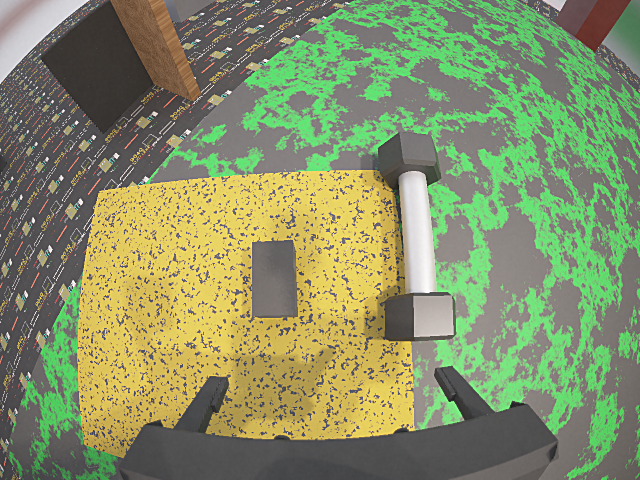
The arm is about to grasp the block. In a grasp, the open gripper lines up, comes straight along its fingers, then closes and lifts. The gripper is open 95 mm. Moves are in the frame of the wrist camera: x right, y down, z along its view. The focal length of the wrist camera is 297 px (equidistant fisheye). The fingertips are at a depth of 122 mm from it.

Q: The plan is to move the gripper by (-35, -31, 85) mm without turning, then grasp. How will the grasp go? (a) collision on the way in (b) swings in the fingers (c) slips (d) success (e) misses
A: e
